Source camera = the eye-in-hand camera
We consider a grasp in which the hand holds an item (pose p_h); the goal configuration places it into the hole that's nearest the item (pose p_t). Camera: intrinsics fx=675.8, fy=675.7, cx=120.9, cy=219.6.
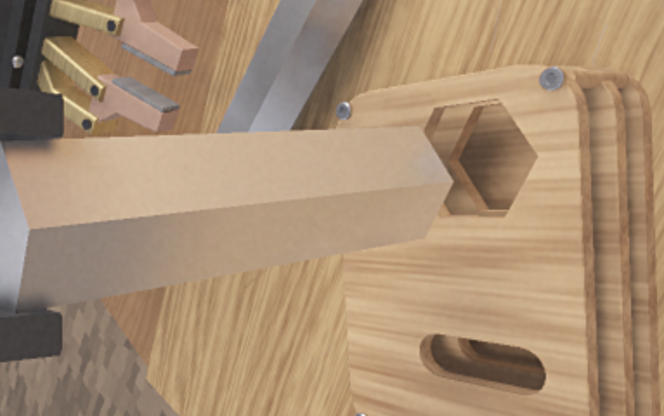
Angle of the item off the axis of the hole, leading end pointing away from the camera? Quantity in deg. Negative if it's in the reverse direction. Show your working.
If it were straight, the item would be seen about 35° from end-on
It's seen about 35° from end-on
Its tail end leans 35 - 35 = 0°
Final answer: 0

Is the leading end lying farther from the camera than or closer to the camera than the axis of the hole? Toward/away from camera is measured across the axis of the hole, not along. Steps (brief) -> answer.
Leading end at [394, 183], hole at [468, 161]
Gap along the axis ≈ 34.5 mm
Pushed straight in, it lands at [463, 175]
Its miss has a component of 5.6 px farther from the camera
Scale that way ≈ 3.17 px/mm
Offset = 5.6 / 3.17 = 1.8 mm
Final answer: farther
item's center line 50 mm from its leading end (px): [264, 197]
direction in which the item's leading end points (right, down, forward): [0.84, -0.10, 0.54]
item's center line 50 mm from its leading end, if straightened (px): [264, 198]
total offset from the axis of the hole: 4.7 mm
